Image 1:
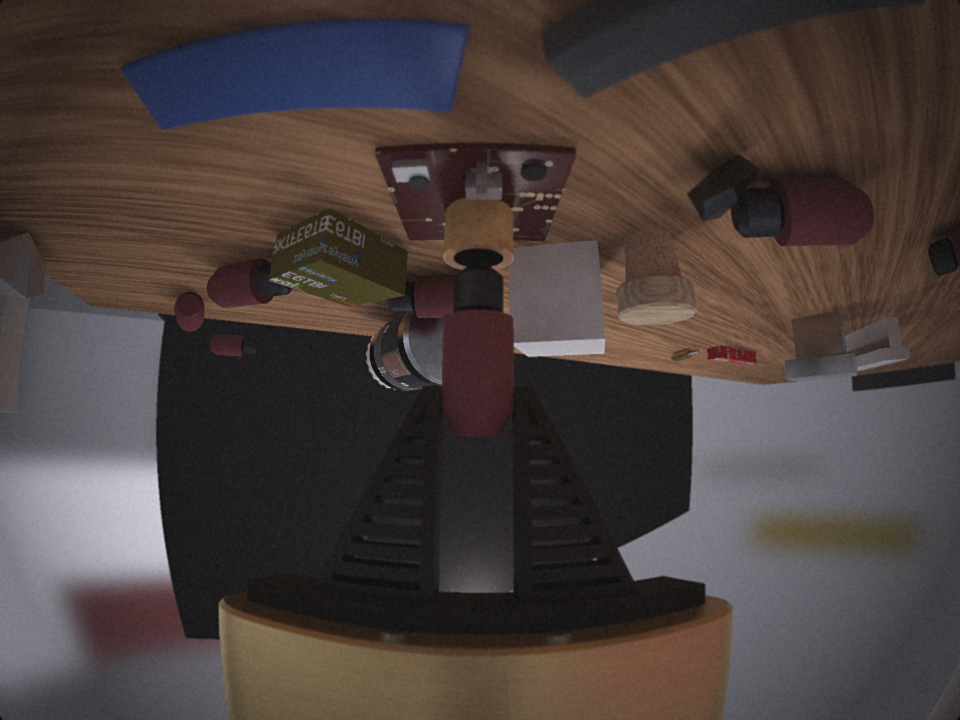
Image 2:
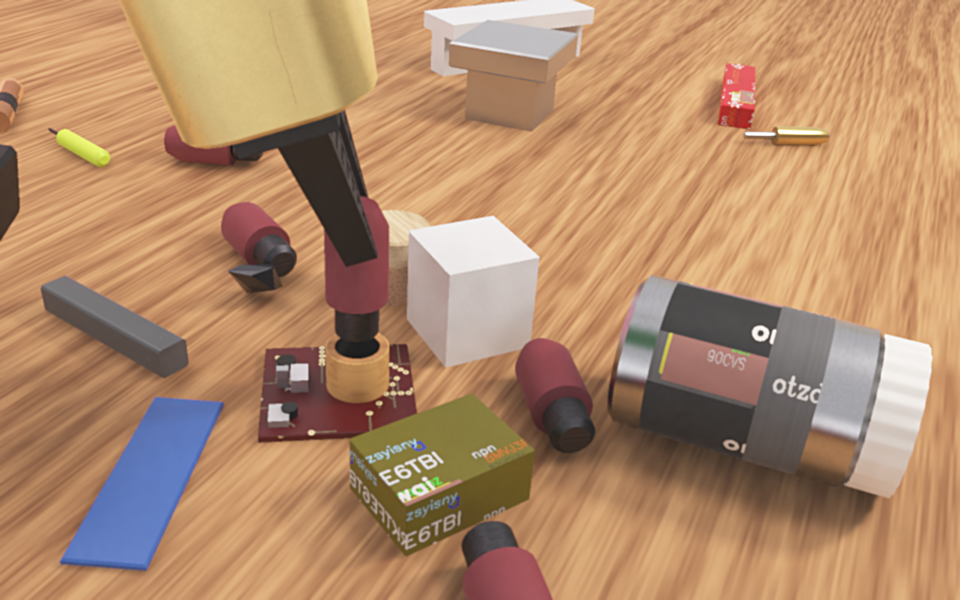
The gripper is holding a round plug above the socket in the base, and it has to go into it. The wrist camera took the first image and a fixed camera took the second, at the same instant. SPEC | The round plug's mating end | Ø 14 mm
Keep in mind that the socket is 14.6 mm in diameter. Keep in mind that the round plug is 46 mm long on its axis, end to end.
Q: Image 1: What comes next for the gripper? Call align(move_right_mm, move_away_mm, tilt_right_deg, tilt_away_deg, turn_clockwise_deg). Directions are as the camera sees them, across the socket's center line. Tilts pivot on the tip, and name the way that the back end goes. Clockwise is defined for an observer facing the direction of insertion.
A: align(-0.2, 0.1, 0, -1, 0)
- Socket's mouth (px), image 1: [478, 258]
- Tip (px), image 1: [478, 271]
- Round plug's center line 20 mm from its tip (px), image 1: [478, 340]
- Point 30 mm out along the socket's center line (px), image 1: [477, 361]
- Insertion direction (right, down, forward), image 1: [0.01, -0.99, 0.14]
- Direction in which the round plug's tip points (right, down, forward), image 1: [0.01, -0.99, 0.13]
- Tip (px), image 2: [357, 335]
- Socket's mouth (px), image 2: [357, 346]
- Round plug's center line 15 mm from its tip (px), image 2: [356, 294]
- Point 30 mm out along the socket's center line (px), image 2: [356, 264]
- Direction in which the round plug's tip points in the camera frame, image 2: [-0.07, 0.86, 0.51]
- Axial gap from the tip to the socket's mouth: 4.1 mm
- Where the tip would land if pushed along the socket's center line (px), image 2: [357, 345]
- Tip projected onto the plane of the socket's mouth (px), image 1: [479, 258]
